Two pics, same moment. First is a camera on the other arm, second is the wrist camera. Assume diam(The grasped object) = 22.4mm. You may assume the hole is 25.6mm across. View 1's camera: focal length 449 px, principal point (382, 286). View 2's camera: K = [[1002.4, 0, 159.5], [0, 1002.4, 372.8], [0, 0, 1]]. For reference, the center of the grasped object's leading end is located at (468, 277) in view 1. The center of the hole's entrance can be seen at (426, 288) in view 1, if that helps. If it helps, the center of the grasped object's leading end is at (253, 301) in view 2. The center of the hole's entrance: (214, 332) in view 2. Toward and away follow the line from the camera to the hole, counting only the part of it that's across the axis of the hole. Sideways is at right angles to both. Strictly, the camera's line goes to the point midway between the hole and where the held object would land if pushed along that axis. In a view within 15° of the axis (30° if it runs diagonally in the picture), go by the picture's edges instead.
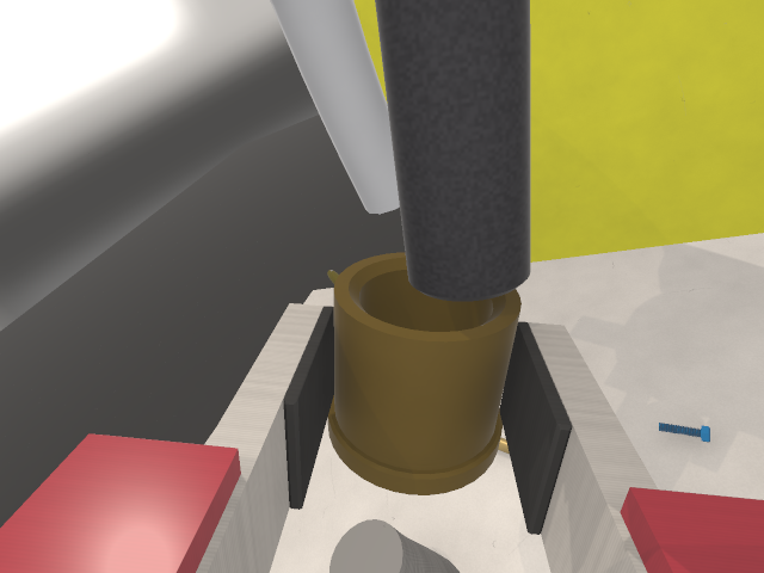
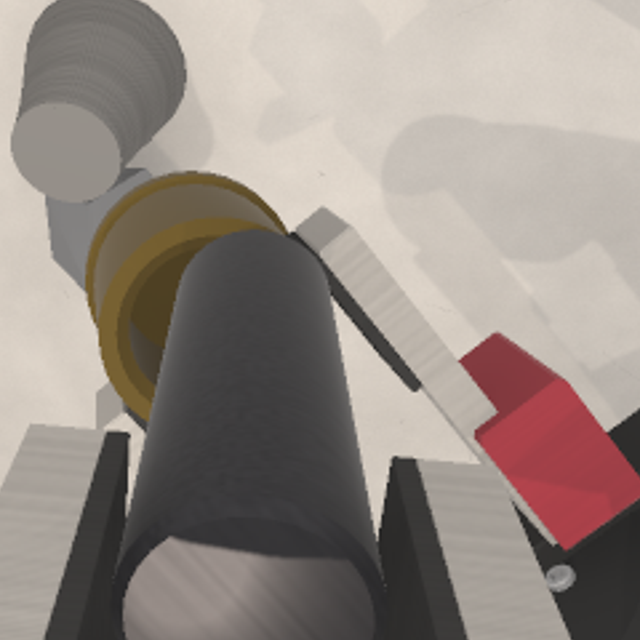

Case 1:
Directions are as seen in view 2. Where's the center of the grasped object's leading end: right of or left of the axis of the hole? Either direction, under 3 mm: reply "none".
Right

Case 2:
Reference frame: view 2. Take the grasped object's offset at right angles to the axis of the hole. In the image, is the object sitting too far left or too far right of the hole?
Right

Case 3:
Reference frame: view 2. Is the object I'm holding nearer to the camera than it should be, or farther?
It's nearer than it should be.

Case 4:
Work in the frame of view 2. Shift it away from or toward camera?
Away

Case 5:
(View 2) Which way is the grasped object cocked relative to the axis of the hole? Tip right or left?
Right

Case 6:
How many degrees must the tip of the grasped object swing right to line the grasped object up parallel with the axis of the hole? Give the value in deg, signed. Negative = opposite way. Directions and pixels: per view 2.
-11
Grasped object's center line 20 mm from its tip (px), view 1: (461, 170)
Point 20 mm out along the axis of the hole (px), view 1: (437, 184)
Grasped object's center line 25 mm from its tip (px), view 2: (252, 370)
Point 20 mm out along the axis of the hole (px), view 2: (234, 378)
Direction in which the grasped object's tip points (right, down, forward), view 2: [0.09, -0.41, 0.91]
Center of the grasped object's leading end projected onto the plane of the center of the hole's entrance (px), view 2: (250, 296)
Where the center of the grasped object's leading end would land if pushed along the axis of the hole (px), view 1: (466, 289)
